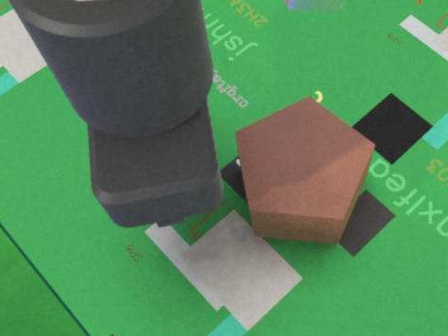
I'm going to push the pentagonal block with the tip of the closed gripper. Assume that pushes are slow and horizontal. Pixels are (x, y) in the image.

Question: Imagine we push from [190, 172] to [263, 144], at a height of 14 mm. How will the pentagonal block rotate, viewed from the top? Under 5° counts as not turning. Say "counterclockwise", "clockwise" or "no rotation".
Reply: clockwise

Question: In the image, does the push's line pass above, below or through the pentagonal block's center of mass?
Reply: Above it

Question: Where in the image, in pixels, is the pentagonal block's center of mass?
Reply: [301, 174]

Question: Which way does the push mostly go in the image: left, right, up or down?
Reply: right
